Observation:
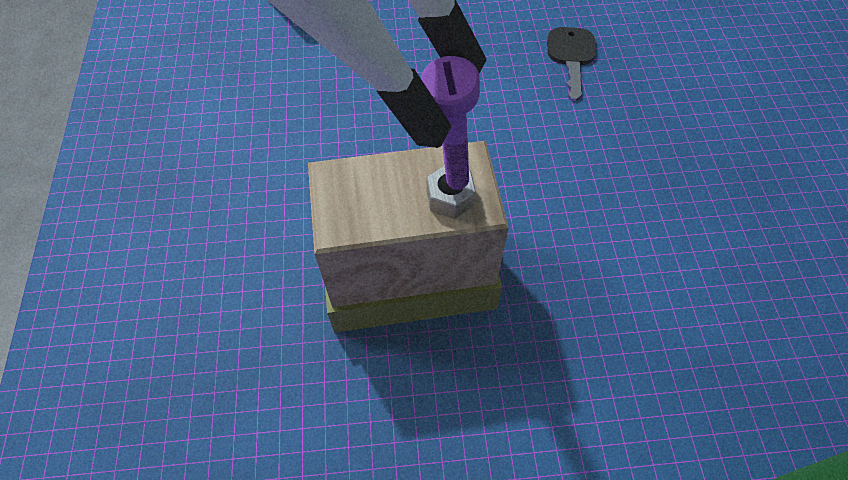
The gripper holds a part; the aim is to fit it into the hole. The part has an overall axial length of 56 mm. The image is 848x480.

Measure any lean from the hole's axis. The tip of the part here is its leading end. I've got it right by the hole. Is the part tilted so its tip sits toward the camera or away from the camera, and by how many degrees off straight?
Tip away from the camera, 8°
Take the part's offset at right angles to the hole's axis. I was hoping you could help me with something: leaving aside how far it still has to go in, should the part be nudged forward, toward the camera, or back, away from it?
back
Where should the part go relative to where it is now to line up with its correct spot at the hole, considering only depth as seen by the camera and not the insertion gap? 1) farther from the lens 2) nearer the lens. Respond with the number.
1
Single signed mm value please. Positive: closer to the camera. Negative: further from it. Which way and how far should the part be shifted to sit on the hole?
-1.5
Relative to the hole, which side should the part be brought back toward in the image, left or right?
Left
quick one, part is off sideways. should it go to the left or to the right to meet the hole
to the left
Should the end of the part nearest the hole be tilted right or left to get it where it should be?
left
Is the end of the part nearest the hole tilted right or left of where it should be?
right
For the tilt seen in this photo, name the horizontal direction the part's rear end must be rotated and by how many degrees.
Right, 4°
